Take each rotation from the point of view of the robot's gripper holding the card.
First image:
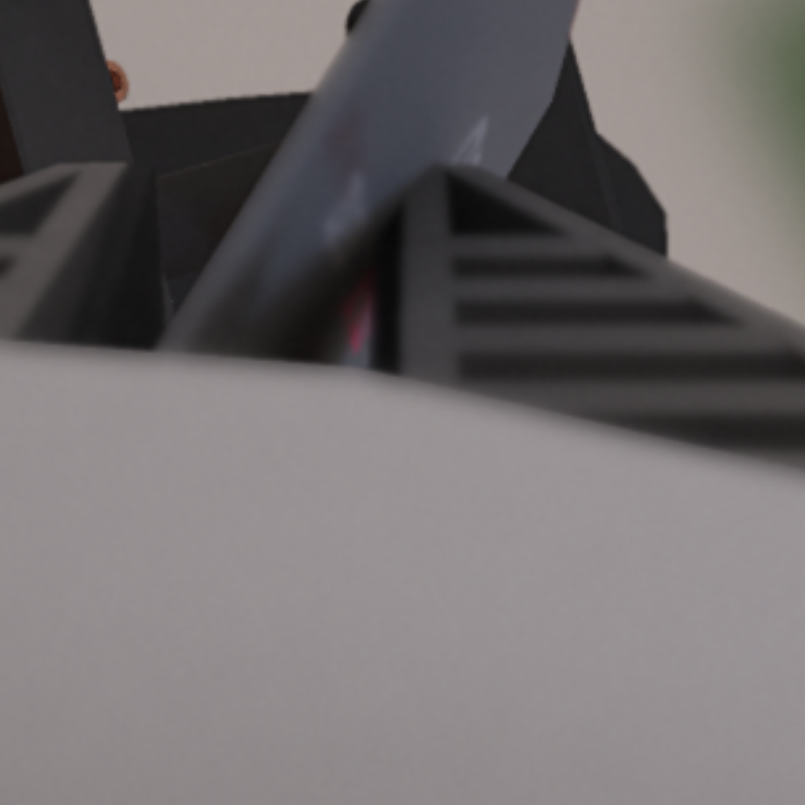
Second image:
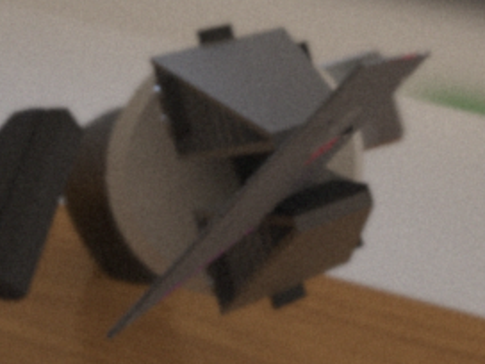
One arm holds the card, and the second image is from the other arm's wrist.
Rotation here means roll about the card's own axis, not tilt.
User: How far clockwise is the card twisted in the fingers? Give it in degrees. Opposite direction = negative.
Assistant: +30

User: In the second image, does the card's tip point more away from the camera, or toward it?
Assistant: Toward

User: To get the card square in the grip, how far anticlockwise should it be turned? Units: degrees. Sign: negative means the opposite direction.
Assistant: +30
